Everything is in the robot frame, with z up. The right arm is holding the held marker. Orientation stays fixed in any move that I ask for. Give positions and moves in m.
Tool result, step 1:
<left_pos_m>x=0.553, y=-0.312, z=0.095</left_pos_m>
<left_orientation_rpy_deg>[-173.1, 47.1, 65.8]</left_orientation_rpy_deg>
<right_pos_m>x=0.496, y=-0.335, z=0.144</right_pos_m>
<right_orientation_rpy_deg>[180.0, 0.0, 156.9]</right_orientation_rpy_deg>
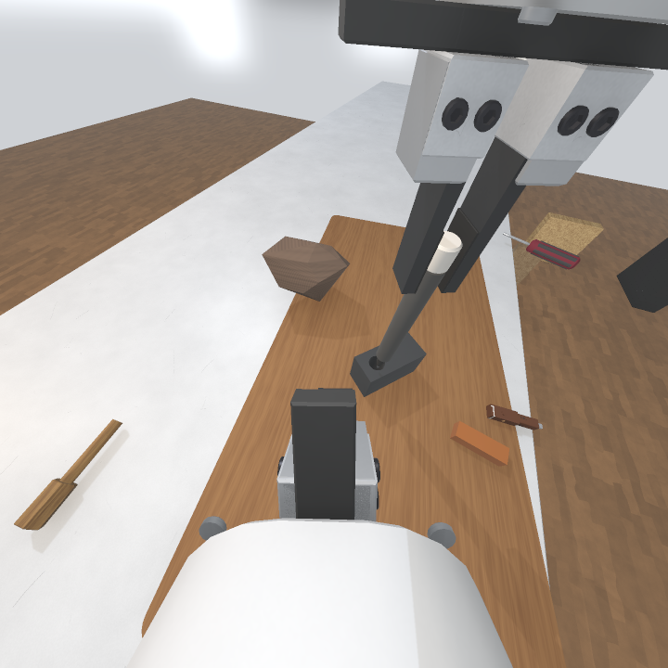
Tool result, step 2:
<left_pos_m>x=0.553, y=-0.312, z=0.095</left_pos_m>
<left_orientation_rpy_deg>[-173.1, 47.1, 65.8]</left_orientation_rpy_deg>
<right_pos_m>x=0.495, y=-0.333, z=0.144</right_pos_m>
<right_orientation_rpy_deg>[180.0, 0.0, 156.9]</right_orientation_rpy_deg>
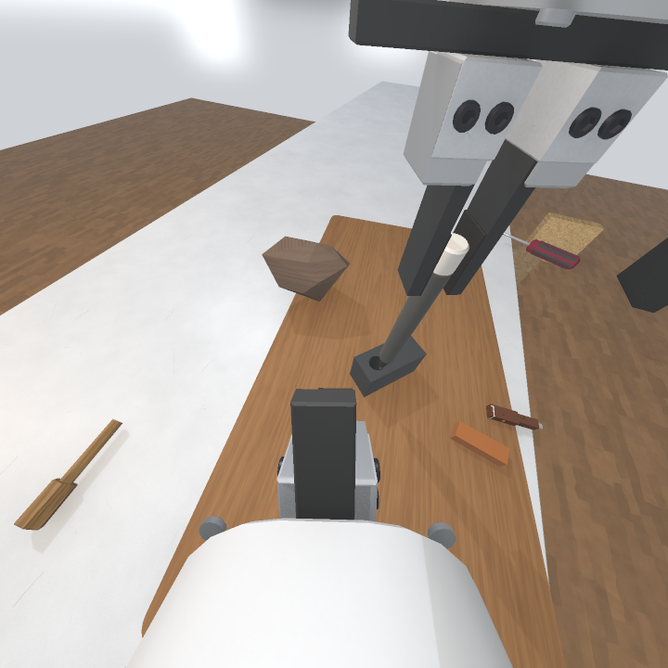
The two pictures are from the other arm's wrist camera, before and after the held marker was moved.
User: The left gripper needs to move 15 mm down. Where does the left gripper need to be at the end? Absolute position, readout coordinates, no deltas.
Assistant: x=0.553, y=-0.312, z=0.080
